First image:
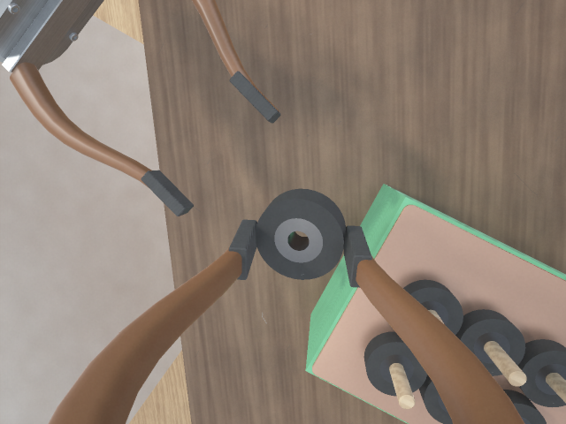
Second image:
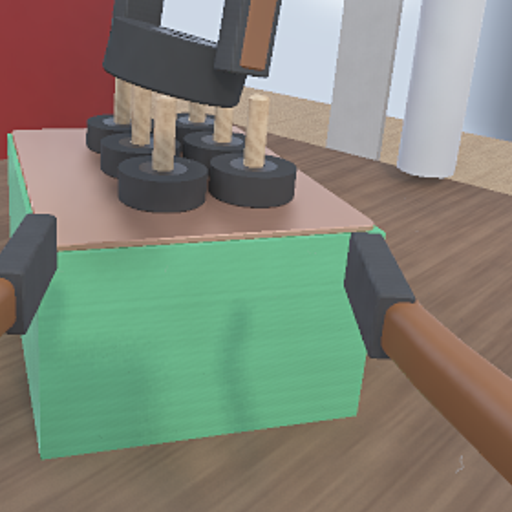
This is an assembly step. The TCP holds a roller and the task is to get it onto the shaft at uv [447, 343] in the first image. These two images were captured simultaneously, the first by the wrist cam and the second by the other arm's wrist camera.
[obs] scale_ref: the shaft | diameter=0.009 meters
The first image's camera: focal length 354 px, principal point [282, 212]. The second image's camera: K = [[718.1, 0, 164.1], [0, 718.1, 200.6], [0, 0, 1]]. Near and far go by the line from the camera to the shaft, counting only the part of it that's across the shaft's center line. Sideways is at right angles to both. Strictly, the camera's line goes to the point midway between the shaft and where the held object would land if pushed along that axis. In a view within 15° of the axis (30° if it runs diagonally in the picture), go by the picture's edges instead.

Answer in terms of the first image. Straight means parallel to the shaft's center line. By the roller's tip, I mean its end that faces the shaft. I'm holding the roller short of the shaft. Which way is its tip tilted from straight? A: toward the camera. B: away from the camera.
A
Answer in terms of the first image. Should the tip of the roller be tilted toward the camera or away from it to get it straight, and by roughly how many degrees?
Away from the camera, 9°
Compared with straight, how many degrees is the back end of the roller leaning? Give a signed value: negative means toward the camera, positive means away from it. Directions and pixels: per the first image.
+9°
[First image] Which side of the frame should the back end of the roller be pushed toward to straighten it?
Right
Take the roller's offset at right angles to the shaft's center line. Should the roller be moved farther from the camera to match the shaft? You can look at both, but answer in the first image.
Yes
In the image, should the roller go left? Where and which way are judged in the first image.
No
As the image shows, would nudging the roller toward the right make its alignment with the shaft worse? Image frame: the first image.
No
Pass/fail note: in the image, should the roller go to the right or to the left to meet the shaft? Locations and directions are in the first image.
To the right
